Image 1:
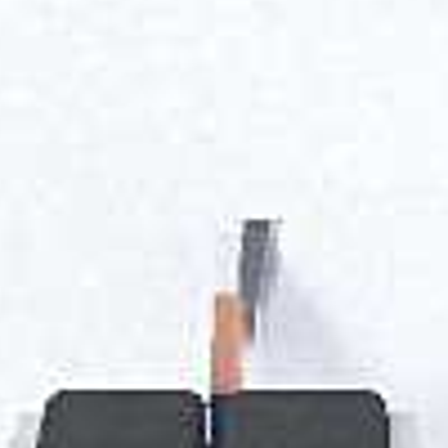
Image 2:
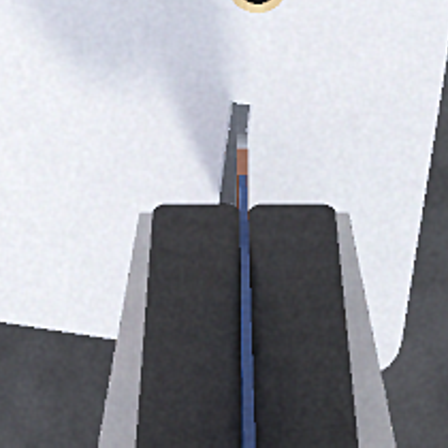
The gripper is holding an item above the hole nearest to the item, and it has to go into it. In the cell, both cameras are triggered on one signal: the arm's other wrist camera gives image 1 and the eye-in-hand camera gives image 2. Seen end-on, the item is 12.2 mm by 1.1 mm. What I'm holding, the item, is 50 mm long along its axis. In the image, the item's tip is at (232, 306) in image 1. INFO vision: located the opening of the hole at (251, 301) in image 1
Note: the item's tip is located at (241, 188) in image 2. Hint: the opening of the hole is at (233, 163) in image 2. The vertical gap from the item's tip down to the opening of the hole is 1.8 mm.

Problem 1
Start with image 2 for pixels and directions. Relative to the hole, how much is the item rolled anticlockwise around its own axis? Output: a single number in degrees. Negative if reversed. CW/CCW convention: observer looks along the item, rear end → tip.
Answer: 7
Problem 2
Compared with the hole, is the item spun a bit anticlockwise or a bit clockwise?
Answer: anticlockwise
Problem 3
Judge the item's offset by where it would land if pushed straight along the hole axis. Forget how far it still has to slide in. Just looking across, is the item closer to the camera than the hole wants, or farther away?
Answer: farther away
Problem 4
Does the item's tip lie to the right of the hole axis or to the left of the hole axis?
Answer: right
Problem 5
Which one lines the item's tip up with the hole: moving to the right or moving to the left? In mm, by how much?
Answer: left, 1 mm
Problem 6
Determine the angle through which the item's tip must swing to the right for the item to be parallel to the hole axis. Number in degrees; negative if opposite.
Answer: 4
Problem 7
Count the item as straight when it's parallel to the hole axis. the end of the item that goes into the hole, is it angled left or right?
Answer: left
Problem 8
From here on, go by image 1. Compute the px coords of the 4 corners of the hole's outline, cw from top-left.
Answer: (245, 222), (282, 223), (256, 375), (222, 374)
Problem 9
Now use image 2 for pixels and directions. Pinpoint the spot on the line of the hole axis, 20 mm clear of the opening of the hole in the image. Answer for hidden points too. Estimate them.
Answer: (219, 259)
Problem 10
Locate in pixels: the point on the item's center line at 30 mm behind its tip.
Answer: (245, 360)
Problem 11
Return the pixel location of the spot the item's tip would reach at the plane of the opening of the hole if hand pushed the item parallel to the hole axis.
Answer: (242, 181)
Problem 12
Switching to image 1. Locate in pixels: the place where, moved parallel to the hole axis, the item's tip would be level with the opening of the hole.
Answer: (231, 278)
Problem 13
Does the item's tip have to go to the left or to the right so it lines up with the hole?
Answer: right
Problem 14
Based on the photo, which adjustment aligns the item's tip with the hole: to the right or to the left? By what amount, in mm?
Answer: right, 1 mm
